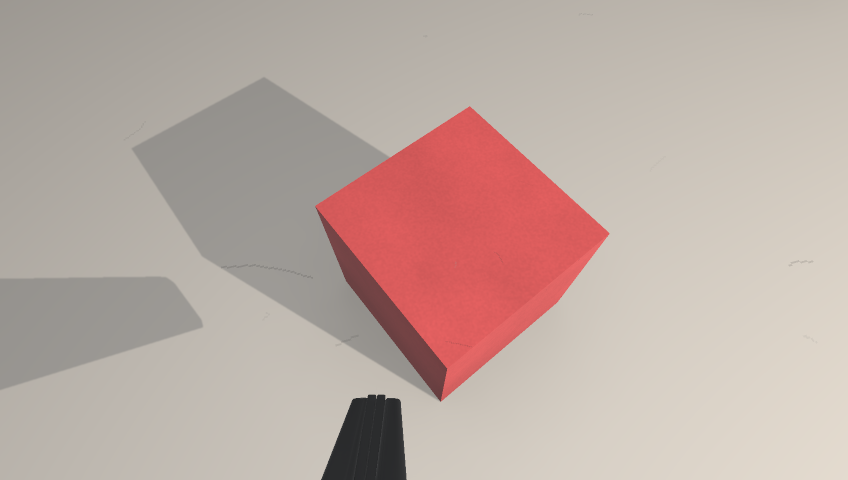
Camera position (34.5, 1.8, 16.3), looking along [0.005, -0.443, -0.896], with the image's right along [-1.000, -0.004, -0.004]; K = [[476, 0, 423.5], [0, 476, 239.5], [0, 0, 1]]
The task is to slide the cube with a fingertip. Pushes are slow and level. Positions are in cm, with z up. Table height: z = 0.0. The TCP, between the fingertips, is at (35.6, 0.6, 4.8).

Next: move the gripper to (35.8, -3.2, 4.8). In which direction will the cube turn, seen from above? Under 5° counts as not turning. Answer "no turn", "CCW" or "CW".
CW

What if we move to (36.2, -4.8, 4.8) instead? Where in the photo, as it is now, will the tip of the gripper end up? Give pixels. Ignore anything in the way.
(363, 210)

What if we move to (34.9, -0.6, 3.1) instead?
(411, 374)
